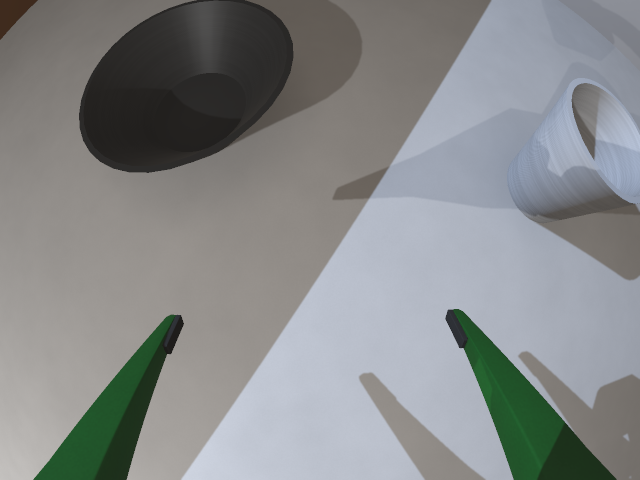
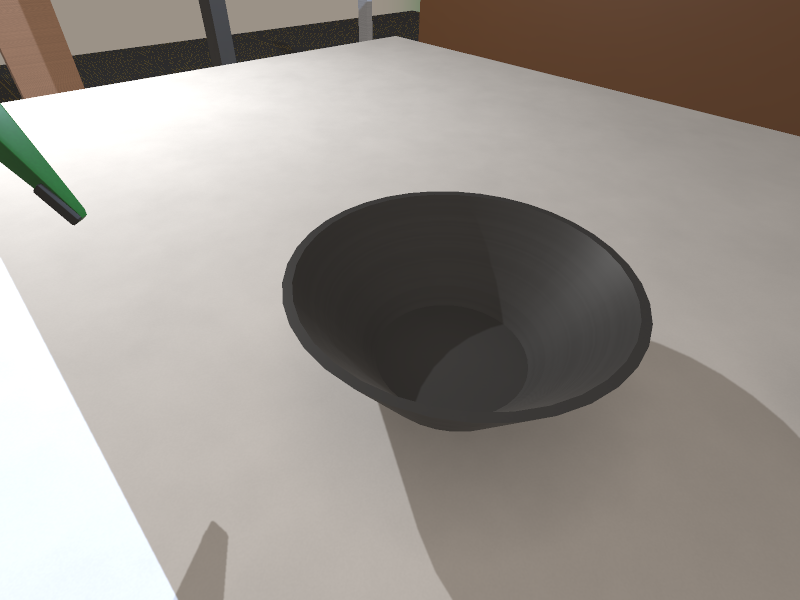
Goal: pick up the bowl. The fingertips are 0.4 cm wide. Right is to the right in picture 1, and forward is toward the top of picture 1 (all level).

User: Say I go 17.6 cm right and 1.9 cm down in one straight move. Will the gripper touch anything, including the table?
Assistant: No
